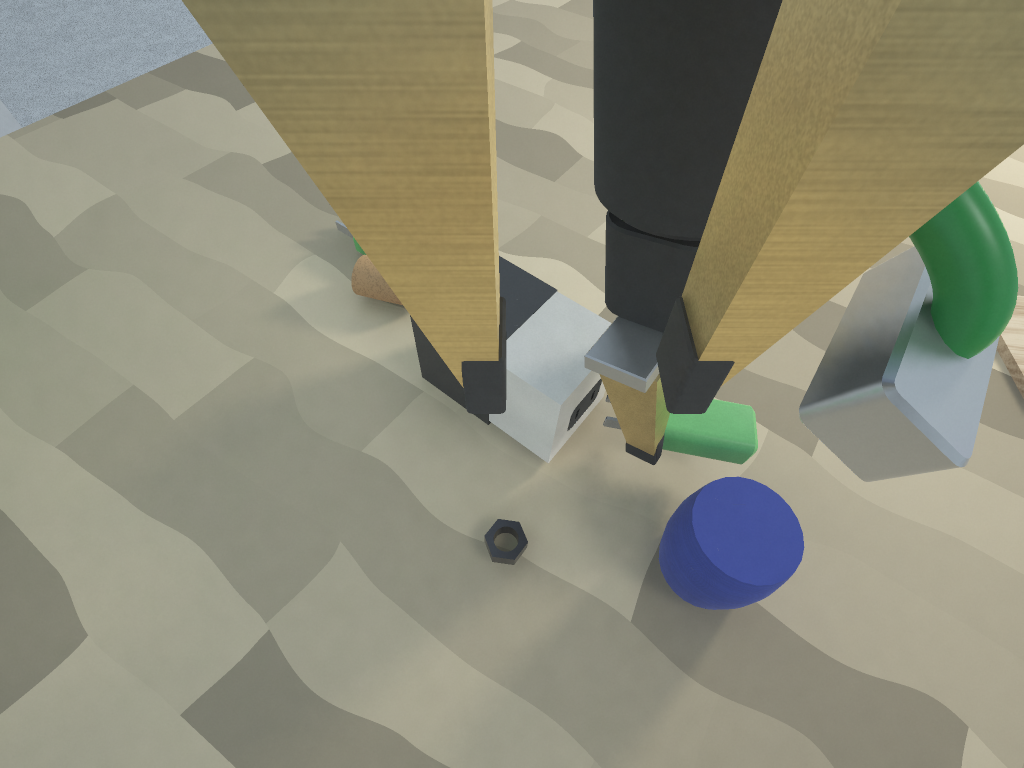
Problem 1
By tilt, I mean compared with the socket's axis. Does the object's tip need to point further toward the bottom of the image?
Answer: No
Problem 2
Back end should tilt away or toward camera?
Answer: toward
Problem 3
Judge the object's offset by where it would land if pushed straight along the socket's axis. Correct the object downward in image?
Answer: Yes
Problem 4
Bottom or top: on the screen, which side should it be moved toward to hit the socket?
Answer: bottom
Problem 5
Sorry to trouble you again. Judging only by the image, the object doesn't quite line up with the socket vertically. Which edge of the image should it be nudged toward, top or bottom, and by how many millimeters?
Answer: Bottom, 3.5 mm
